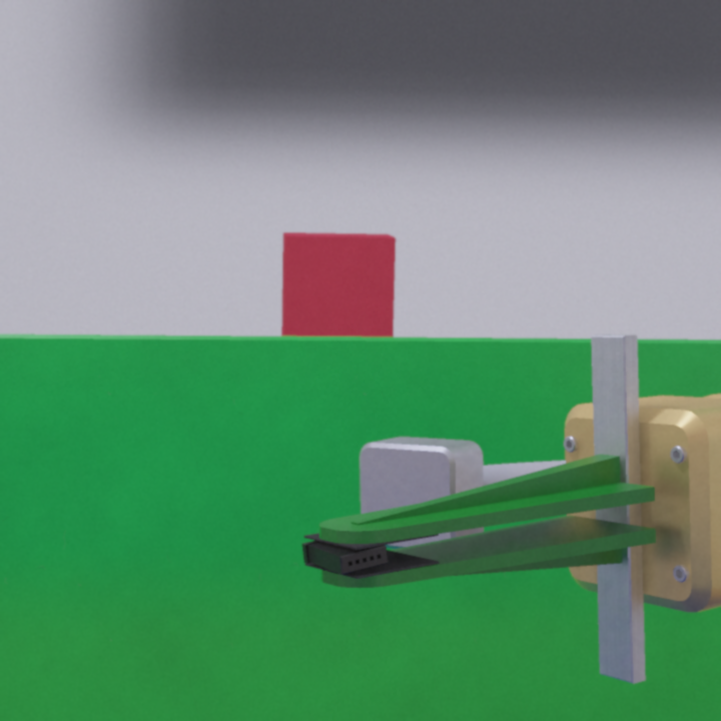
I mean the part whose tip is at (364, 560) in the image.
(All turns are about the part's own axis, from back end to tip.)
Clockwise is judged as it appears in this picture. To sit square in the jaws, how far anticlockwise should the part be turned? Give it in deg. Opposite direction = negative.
-5
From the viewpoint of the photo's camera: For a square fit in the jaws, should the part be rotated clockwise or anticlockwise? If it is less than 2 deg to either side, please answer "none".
clockwise
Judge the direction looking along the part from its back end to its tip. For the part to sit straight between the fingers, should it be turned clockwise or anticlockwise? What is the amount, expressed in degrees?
anticlockwise, 5 deg
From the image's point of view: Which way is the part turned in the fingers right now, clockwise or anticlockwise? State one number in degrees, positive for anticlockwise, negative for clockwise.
5
